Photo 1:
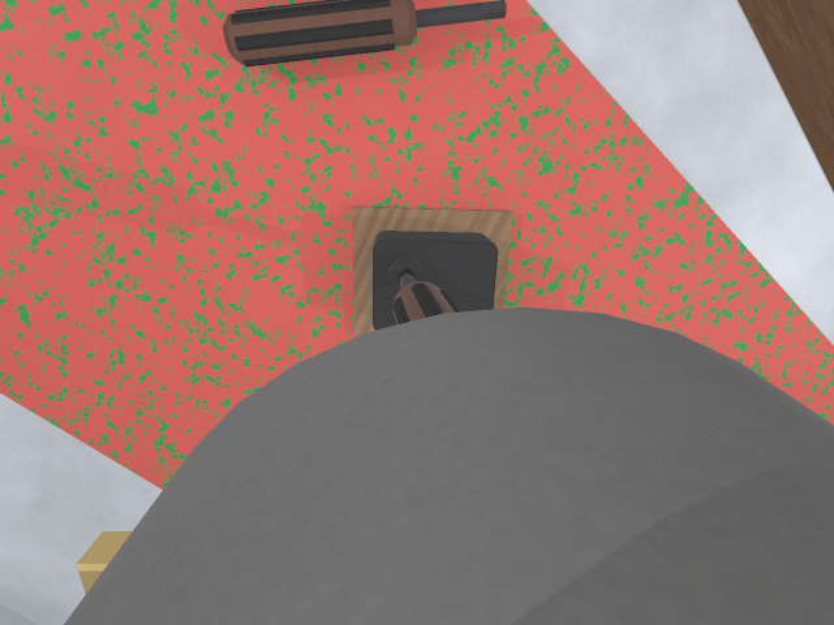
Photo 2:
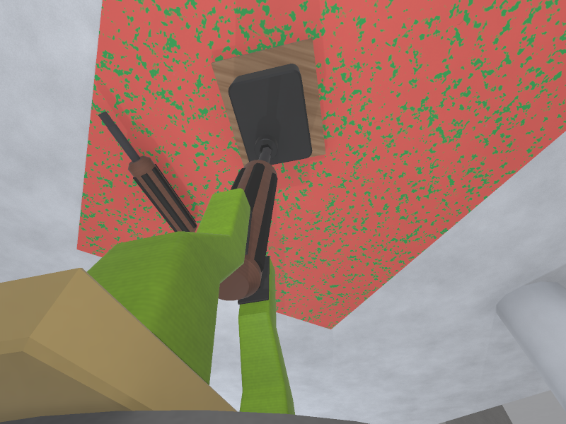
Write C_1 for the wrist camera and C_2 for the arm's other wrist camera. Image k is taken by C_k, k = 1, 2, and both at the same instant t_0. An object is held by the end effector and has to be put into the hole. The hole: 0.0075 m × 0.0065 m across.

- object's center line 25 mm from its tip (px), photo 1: (413, 295)
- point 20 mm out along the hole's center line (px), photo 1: (407, 290)
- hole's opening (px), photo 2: (266, 150)
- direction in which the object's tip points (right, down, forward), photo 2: [0.06, -0.53, 0.85]
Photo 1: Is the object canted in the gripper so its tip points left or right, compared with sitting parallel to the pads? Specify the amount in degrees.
7.6° left
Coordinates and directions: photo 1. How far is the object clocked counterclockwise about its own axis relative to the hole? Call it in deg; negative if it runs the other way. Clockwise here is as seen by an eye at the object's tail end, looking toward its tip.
1.8
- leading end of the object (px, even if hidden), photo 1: (406, 280)
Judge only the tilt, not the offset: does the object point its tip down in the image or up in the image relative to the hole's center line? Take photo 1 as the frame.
down
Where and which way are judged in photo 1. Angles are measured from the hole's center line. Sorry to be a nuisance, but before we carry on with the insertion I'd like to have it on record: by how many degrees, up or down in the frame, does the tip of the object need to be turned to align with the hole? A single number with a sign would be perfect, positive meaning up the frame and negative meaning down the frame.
+1.6°
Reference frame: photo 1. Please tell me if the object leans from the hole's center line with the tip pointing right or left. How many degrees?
5.2° left
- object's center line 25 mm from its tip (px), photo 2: (262, 165)
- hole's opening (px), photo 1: (406, 277)
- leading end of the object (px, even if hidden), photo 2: (266, 151)
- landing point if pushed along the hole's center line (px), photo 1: (406, 279)
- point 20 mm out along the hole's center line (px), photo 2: (264, 163)
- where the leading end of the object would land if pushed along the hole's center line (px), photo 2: (267, 150)
